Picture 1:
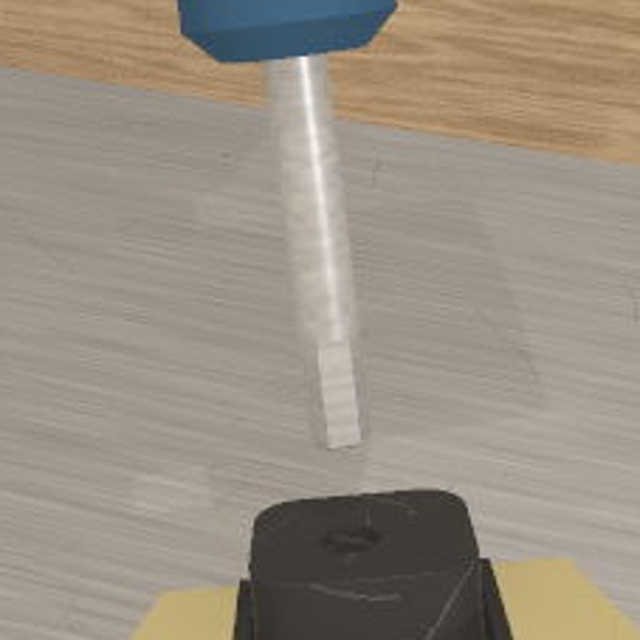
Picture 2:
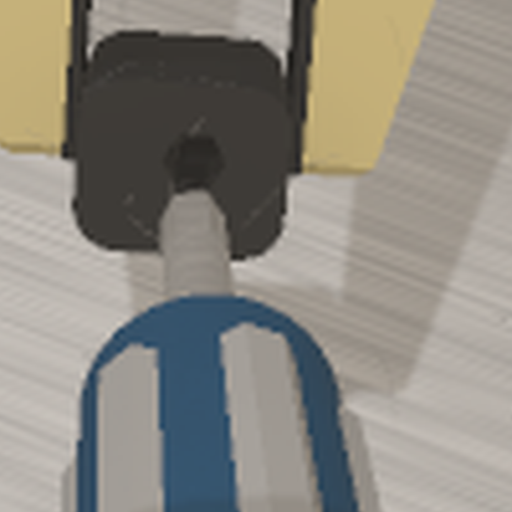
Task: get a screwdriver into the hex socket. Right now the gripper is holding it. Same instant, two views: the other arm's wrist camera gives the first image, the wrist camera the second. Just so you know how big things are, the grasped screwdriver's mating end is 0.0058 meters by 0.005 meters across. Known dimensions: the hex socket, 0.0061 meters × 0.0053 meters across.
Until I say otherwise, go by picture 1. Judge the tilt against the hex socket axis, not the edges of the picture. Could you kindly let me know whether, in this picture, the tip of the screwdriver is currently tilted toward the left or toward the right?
The tip is tilted toward the right.
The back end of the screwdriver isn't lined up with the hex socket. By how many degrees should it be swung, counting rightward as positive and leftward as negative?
+2°
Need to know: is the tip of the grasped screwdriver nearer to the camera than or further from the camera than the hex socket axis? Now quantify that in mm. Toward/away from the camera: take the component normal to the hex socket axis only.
2.3 mm further
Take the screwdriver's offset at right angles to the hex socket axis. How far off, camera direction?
2.3 mm too far from the camera.
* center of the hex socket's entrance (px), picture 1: [350, 539]
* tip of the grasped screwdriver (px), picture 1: [341, 440]
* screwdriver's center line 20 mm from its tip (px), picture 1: [314, 224]
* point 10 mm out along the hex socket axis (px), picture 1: [340, 430]
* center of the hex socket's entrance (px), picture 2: [194, 162]
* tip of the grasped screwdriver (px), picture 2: [192, 217]
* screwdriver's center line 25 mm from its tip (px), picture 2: [203, 337]
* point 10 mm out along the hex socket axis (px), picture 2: [193, 200]
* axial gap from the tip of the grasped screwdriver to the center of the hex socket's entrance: 8.2 mm
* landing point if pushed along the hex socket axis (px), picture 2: [192, 185]
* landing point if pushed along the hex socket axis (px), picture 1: [349, 527]
